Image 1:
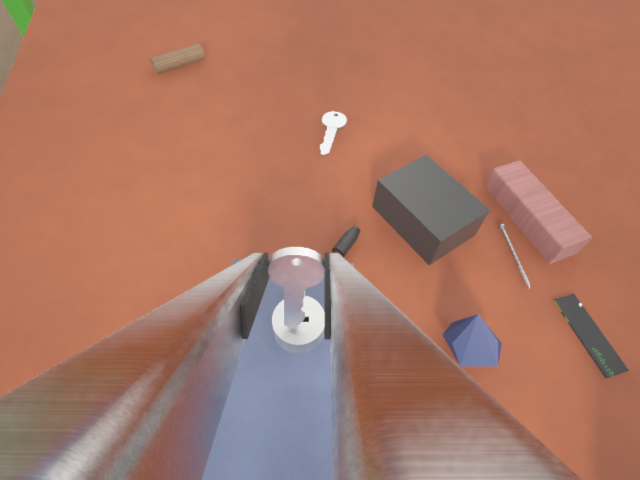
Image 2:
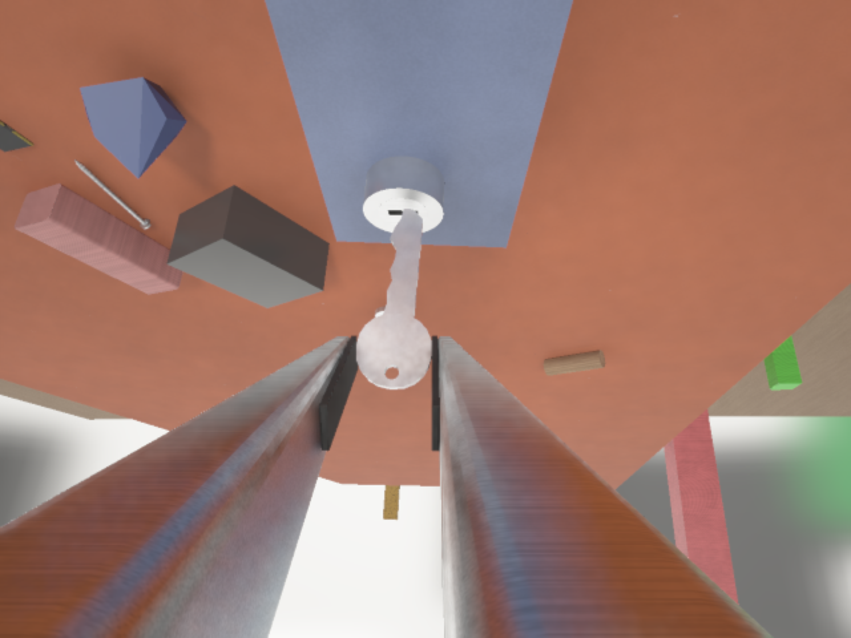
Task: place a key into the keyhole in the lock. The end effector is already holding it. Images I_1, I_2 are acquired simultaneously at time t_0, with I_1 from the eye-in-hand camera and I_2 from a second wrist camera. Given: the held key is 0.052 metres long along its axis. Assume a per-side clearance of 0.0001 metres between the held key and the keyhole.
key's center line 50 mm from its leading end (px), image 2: (391, 380)
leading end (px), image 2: (408, 210)
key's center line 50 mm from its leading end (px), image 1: (297, 254)
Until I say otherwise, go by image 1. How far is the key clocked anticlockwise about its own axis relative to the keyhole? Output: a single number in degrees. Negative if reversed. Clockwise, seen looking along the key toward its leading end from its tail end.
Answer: 0
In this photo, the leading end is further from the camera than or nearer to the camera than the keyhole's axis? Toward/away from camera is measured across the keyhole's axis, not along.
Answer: nearer
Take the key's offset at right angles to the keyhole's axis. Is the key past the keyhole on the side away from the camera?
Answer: No
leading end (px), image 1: (294, 326)
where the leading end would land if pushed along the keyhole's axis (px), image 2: (408, 204)
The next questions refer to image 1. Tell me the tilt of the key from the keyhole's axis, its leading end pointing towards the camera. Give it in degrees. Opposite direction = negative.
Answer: 6
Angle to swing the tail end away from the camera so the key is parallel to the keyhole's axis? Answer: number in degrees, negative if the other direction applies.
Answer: -6
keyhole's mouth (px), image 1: (298, 318)
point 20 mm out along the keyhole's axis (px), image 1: (298, 299)
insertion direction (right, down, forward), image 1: [-0.04, 0.56, 0.83]
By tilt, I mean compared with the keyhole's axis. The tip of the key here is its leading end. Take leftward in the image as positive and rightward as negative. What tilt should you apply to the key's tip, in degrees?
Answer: -3°
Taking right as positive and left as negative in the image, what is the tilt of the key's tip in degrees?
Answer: -3°
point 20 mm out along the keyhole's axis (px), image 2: (399, 272)
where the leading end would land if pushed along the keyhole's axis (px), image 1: (294, 328)
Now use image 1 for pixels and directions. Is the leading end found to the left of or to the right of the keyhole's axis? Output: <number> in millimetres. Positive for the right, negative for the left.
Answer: -2.2
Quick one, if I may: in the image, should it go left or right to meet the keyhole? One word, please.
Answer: right
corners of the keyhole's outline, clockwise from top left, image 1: (288, 315), (309, 316), (308, 322), (288, 321)
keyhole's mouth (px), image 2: (403, 212)
